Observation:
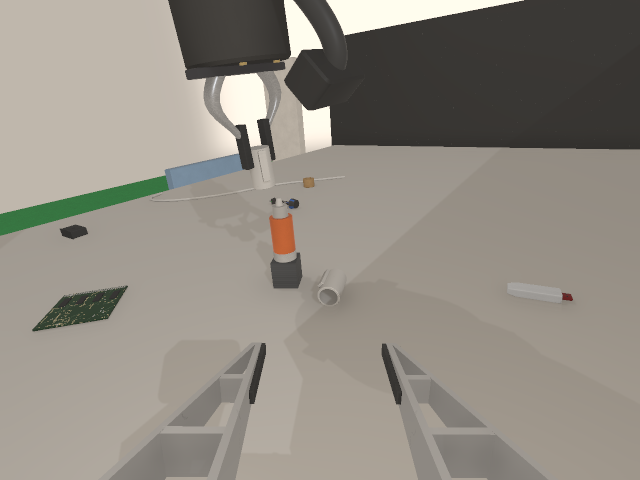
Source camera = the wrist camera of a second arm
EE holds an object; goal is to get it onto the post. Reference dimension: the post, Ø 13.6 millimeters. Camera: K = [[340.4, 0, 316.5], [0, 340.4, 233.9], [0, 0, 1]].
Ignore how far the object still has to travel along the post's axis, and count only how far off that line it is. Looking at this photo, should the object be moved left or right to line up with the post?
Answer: It should be moved right.
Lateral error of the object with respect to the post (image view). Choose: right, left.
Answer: Left
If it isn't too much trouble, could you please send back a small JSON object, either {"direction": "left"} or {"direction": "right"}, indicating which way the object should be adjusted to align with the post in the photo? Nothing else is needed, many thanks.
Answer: {"direction": "right"}
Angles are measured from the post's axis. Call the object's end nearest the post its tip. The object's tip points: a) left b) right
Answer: b
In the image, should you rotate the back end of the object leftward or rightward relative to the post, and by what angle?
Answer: Rightward, 3°
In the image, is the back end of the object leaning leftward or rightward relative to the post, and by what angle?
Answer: Leftward, 3°
